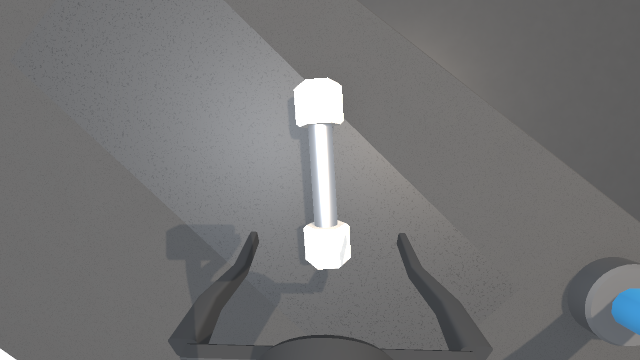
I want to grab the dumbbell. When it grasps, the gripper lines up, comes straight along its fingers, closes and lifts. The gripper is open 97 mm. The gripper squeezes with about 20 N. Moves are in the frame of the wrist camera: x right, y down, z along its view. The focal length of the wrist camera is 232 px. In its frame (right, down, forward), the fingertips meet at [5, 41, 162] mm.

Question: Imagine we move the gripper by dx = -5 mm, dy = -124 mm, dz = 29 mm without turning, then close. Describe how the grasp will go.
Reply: The fingers miss it, and close on air.

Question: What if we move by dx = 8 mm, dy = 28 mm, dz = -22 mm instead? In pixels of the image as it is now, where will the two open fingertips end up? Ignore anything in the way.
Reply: [262, 292] and [423, 295]

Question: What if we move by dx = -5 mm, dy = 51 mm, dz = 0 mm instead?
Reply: [251, 309] and [390, 312]

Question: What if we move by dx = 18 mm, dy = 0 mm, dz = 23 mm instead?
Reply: [288, 230] and [410, 231]

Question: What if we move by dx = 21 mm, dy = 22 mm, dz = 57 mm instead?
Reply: [296, 245] and [399, 246]
